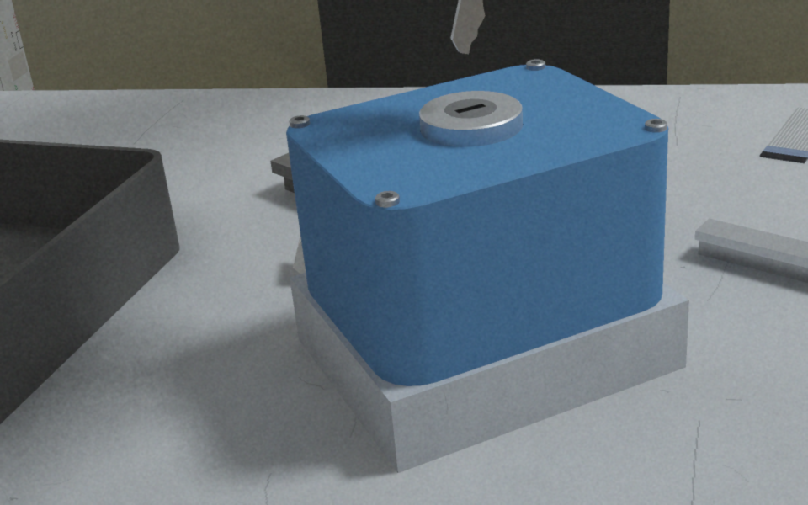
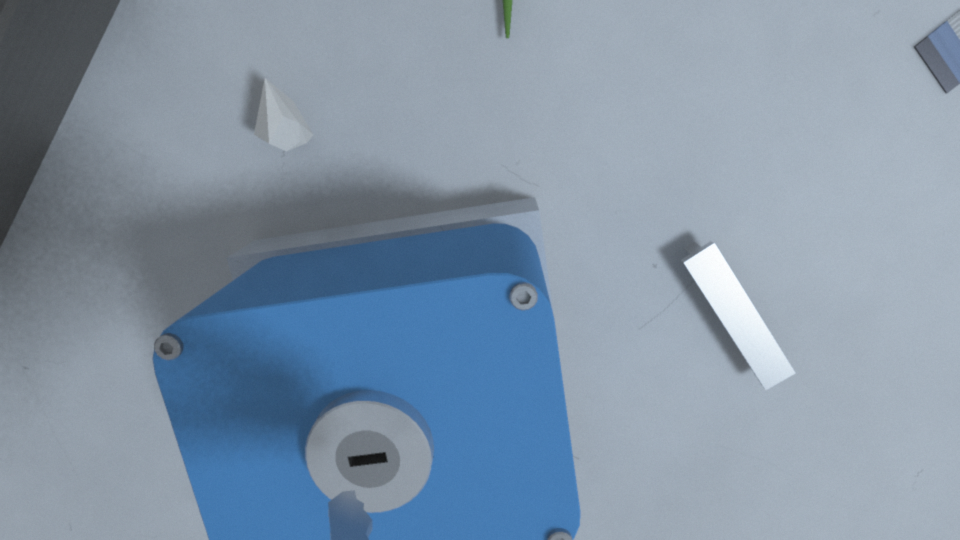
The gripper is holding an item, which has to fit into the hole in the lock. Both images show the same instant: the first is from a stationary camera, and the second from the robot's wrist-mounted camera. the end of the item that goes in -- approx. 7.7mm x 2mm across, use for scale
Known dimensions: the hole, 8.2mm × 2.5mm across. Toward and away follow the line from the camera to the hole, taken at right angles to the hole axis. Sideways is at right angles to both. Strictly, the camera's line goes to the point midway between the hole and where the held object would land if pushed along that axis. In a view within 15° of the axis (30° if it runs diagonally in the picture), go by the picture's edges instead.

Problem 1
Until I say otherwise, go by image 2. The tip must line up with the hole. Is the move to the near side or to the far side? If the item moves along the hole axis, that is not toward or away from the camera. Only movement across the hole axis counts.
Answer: far side

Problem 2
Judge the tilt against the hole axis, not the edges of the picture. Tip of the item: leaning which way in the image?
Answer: Left

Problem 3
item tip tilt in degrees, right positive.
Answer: -15.0

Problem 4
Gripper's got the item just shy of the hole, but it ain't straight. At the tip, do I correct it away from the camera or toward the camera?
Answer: Toward

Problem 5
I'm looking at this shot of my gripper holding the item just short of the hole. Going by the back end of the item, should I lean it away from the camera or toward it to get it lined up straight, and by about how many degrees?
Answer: Away from the camera, 10.1°

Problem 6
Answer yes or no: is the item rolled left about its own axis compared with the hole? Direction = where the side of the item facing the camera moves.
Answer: no

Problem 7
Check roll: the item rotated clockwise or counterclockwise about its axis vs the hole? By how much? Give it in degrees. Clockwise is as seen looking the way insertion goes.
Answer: 11.4° clockwise
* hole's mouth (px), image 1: (470, 108)
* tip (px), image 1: (463, 52)
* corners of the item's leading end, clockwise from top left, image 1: (458, 51), (466, 52), (468, 54), (460, 52)
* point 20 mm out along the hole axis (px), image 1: (466, 33)
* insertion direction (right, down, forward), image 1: [0.08, 0.88, 0.47]
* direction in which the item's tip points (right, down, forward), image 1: [-0.19, 0.92, 0.33]
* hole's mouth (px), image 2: (367, 459)
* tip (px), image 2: (348, 495)
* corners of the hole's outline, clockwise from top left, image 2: (347, 456), (385, 451), (388, 462), (349, 466)
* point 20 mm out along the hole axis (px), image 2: (345, 522)
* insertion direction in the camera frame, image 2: [0.03, -0.27, 0.96]
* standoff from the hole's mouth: 14.6 mm
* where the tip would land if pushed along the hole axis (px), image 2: (364, 452)
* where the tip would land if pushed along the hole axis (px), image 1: (466, 106)
